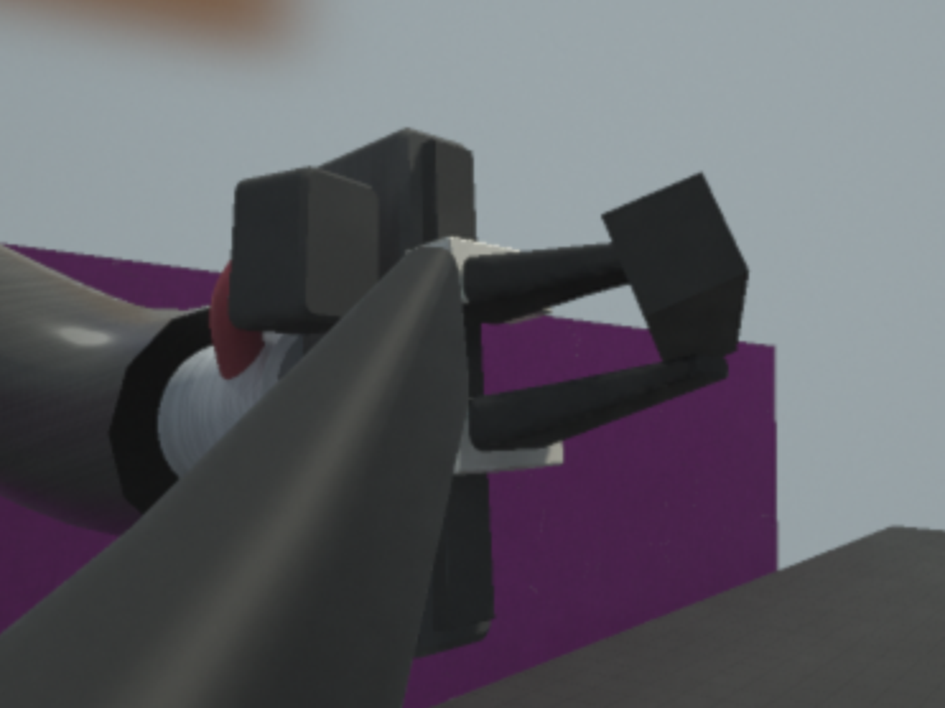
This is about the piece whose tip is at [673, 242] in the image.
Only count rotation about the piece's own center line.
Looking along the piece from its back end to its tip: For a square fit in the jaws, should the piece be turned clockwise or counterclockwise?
counterclockwise
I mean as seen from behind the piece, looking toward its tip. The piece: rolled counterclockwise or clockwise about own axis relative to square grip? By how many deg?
17° clockwise
